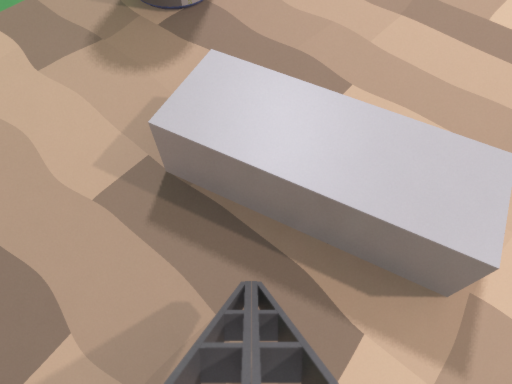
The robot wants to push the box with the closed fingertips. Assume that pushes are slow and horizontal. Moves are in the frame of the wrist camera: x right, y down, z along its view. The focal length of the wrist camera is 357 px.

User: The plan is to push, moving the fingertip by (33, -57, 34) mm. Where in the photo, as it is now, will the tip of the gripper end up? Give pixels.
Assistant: (318, 159)

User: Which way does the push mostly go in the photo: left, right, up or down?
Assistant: up

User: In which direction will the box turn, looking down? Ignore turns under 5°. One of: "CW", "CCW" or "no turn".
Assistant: no turn

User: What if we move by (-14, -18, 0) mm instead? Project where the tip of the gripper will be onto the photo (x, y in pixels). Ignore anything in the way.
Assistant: (217, 247)
